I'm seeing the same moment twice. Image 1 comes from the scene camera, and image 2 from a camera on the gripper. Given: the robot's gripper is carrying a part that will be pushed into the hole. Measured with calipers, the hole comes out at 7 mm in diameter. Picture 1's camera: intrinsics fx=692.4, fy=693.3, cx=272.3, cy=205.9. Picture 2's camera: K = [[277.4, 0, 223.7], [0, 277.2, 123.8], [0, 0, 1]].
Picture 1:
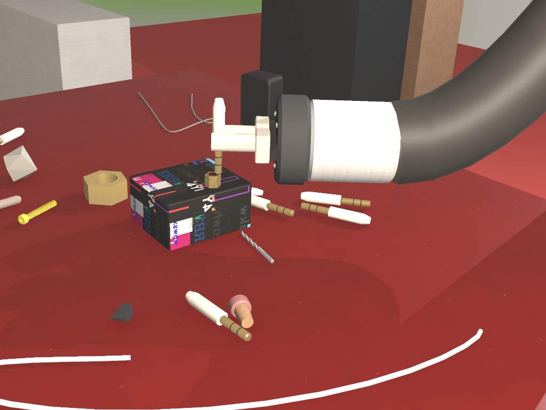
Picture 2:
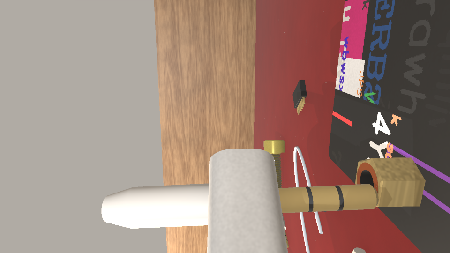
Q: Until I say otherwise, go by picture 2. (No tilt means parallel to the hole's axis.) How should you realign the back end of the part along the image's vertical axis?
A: Tilt it up

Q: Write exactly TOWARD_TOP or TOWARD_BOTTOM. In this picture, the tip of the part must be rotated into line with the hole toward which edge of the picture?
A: TOWARD_BOTTOM

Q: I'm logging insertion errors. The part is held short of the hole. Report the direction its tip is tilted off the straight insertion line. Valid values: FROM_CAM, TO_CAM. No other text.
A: TO_CAM

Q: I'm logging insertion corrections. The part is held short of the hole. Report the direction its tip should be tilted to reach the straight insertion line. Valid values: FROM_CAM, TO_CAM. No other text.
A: FROM_CAM

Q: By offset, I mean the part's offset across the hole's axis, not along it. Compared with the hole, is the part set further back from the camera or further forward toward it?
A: Further forward

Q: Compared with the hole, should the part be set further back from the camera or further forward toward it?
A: Further back
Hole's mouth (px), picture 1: [212, 174]
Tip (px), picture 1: [218, 173]
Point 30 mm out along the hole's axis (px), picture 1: [213, 142]
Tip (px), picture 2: [374, 196]
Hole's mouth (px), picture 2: [366, 182]
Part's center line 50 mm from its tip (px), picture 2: [183, 205]
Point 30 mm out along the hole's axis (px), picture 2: [257, 183]
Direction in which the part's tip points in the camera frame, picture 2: [1.00, -0.06, -0.04]
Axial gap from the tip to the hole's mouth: 0 mm
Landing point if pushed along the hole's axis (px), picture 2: [375, 196]
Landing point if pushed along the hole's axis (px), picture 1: [218, 173]

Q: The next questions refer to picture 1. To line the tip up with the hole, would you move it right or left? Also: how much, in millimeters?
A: Left, 5 mm
